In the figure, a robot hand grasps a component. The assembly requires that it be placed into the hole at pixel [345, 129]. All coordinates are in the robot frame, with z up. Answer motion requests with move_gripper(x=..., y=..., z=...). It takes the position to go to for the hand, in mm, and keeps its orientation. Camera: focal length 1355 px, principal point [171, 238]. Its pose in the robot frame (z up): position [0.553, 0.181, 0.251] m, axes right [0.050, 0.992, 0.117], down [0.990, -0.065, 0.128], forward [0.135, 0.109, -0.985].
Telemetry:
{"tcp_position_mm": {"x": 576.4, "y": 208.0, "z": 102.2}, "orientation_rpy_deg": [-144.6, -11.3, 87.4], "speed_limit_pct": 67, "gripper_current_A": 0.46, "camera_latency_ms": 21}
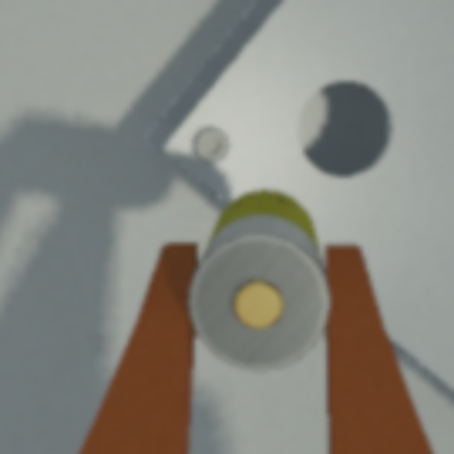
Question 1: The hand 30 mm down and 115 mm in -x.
move_gripper(x=461.4, y=208.0, z=72.2)
